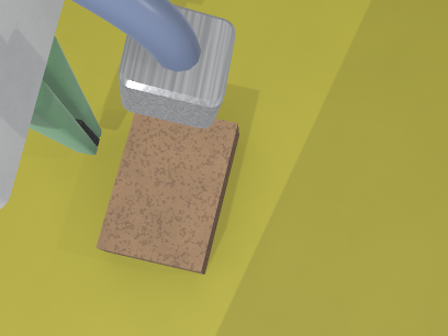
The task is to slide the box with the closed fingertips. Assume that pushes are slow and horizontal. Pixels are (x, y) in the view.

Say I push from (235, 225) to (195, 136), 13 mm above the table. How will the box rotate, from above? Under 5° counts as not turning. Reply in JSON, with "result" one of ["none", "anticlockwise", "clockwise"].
{"result": "anticlockwise"}

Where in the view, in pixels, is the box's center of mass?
(171, 188)

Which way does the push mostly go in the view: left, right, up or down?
up
